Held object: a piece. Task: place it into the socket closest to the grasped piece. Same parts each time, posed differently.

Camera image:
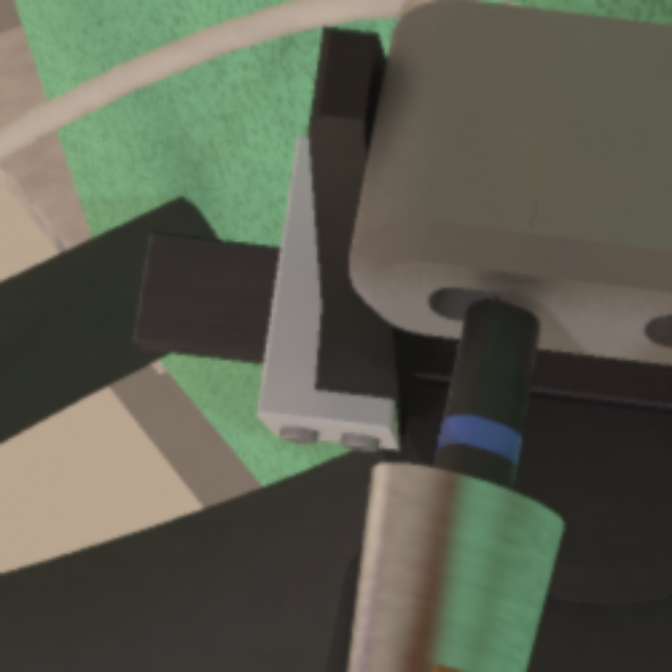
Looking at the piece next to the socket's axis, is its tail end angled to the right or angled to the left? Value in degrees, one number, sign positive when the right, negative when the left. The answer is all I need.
-3.0
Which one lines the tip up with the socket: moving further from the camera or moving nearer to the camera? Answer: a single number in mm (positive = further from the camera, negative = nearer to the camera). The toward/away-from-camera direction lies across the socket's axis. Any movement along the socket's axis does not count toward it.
1.1
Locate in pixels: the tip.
[504, 317]
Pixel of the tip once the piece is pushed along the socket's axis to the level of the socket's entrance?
[505, 303]
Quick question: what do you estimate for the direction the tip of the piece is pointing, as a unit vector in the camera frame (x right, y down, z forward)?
[0.17, -0.89, 0.42]

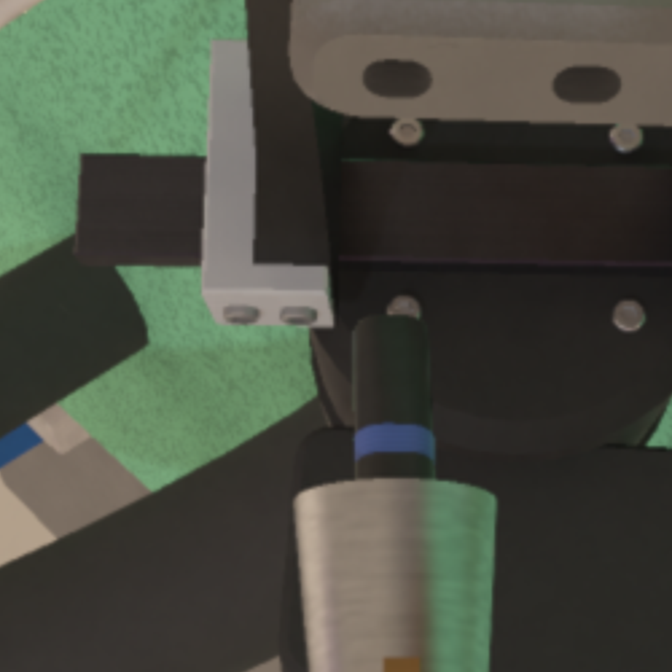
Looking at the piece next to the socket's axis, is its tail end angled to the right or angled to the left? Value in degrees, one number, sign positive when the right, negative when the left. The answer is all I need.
2.1
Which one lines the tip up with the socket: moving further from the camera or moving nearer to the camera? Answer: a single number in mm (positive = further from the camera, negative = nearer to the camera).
1.2
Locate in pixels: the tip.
[391, 330]
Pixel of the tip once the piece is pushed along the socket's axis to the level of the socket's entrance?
[397, 69]
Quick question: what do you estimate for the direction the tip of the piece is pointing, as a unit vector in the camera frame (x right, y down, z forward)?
[-0.05, -0.87, 0.50]

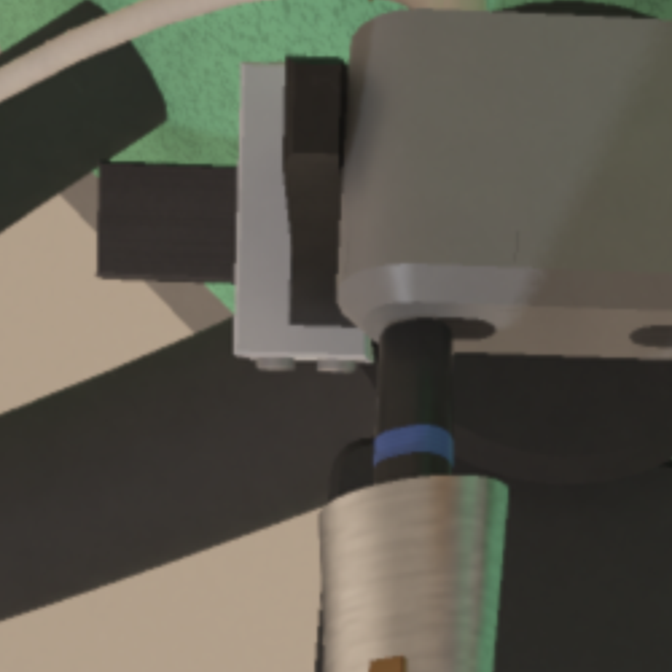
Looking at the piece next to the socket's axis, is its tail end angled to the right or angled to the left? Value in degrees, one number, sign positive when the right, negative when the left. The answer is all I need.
0.6
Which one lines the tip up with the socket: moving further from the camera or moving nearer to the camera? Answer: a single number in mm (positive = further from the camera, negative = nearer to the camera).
0.3
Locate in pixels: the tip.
[416, 334]
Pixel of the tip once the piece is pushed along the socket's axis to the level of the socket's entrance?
[416, 326]
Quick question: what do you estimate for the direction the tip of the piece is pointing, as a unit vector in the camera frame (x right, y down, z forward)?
[-0.01, -0.86, 0.51]

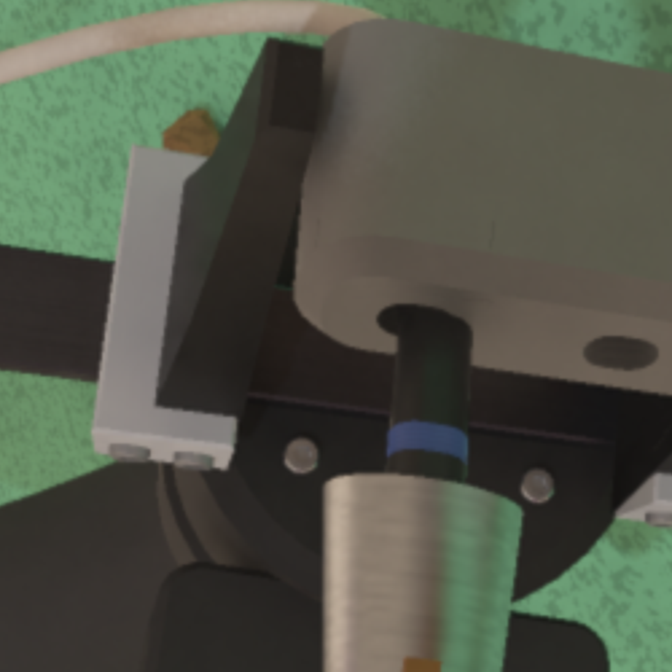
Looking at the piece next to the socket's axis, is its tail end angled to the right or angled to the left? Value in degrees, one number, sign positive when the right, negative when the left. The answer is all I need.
-2.0
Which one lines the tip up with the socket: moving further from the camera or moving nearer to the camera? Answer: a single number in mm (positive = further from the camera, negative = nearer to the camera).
-0.4
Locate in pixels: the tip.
[435, 327]
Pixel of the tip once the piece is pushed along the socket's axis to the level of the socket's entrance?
[435, 325]
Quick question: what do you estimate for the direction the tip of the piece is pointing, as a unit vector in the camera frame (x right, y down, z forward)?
[0.04, -0.87, 0.49]
